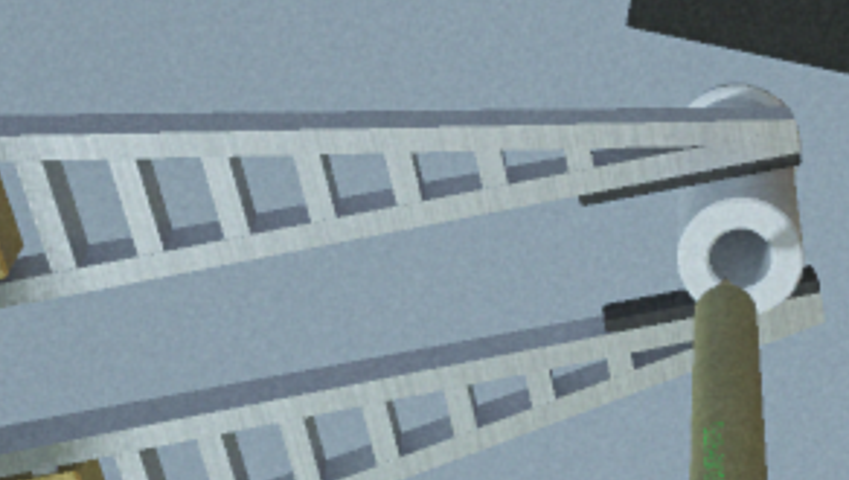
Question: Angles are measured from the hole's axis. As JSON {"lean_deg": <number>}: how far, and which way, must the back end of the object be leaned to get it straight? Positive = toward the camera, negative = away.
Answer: {"lean_deg": -4}

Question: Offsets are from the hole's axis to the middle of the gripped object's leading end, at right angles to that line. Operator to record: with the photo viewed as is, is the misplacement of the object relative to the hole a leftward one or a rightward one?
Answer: Leftward

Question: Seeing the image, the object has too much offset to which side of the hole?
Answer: The left
